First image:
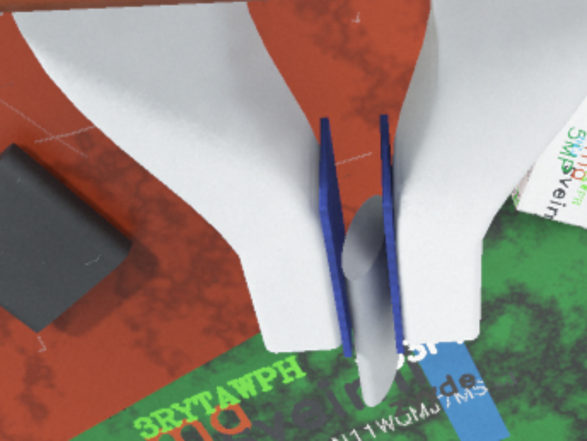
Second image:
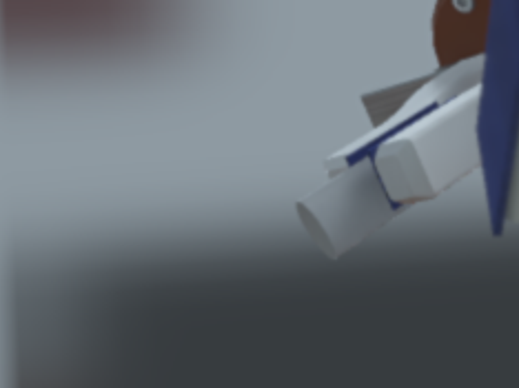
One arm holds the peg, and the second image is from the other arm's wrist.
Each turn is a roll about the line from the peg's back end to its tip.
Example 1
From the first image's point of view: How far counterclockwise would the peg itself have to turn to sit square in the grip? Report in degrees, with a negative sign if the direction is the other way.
15

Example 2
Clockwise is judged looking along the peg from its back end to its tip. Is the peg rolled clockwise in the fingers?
yes
